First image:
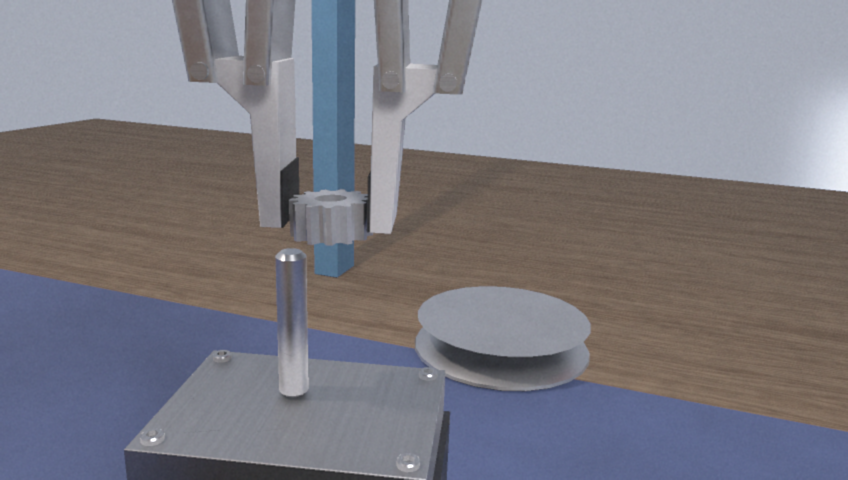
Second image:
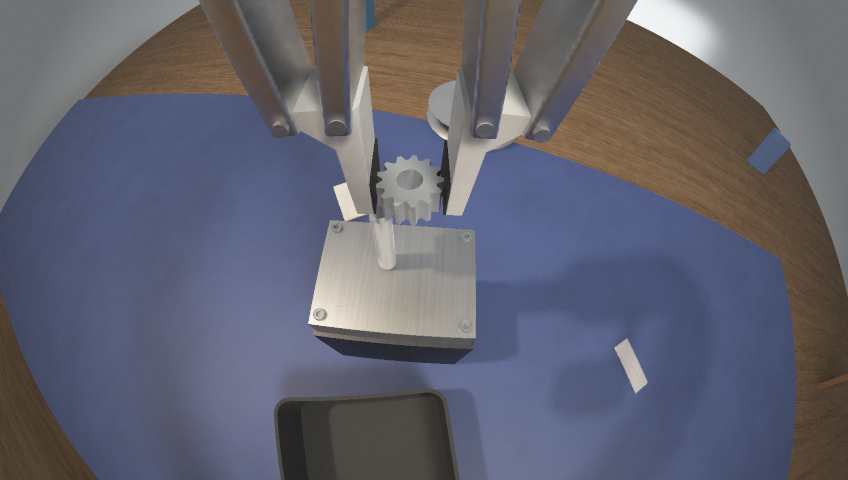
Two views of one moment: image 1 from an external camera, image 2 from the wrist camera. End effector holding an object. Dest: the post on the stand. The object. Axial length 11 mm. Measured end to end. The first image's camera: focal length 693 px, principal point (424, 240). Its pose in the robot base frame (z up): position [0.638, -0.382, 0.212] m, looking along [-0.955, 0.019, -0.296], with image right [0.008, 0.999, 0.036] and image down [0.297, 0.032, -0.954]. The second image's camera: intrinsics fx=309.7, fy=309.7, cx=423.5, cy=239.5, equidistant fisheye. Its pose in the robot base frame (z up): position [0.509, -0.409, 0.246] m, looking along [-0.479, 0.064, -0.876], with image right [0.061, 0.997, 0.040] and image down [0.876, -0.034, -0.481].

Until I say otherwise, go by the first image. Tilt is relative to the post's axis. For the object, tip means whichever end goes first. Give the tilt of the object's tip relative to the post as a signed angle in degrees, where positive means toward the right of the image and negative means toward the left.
+2°
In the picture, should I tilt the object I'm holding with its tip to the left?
Yes
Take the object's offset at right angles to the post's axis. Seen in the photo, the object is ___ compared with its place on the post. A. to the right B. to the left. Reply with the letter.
A
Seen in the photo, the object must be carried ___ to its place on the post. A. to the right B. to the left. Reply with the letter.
B
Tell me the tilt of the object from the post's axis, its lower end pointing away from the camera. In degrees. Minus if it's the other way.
-1
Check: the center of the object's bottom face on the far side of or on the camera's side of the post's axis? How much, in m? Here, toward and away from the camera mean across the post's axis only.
0.000 m
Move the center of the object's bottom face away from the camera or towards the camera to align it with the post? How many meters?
0.000 m
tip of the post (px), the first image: (290, 251)
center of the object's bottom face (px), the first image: (332, 234)
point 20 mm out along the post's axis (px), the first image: (289, 185)
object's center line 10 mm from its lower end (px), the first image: (330, 201)
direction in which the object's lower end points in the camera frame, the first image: [0.00, 0.96, 0.28]
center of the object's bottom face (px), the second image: (410, 198)
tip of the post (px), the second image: (379, 211)
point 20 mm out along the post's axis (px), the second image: (375, 178)
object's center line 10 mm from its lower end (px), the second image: (409, 181)
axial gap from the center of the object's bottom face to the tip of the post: 0.005 m
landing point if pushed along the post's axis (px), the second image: (410, 206)
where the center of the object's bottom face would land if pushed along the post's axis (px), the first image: (332, 250)
